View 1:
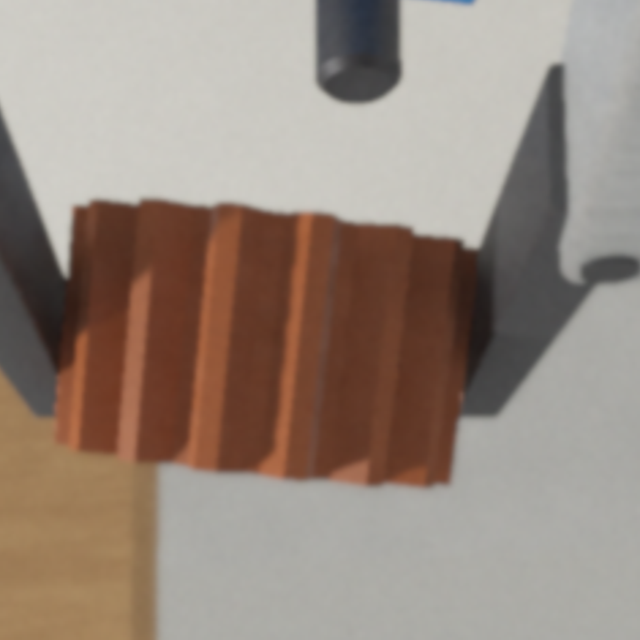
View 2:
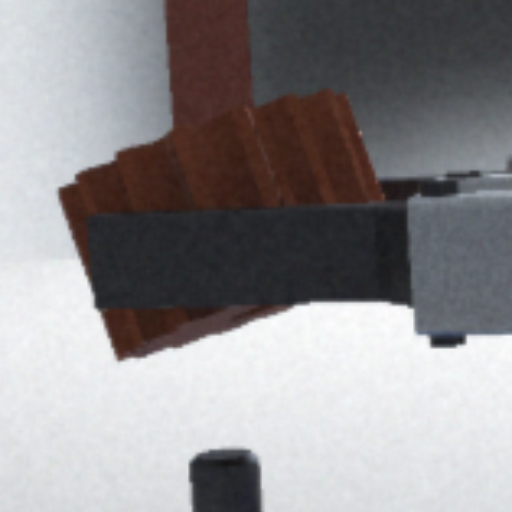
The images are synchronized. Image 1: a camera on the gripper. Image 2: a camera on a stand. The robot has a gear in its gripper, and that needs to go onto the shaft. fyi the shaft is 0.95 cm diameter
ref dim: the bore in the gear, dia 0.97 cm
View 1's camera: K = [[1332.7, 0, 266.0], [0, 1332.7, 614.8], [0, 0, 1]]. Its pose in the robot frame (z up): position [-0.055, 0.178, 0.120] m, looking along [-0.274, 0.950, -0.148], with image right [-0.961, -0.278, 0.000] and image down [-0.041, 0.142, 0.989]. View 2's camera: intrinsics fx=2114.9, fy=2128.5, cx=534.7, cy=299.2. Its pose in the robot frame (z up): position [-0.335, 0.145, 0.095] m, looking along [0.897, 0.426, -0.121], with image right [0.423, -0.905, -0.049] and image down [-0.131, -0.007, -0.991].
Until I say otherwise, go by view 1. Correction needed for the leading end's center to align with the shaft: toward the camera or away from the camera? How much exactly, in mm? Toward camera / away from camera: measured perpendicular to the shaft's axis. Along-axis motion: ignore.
away, 4.3 mm
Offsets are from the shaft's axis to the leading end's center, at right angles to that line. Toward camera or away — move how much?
4.3 mm away from the camera.
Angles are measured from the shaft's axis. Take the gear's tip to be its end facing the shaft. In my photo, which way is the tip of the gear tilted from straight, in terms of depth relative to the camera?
Toward the camera
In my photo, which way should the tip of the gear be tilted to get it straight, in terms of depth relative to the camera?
Away from the camera
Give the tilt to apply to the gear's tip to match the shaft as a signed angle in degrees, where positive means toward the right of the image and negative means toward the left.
-7°
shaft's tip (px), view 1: (358, 86)
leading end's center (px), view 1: (277, 231)
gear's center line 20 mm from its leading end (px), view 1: (256, 427)
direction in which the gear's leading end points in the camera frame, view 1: [0.11, -0.98, -0.18]
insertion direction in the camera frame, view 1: [0.00, -0.99, 0.15]
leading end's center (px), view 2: (261, 308)
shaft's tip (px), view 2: (223, 453)
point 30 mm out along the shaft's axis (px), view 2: (208, 229)
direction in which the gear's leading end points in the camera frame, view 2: [0.35, 0.94, -0.04]
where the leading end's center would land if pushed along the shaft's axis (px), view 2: (270, 440)
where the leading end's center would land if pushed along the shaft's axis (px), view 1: (276, 66)
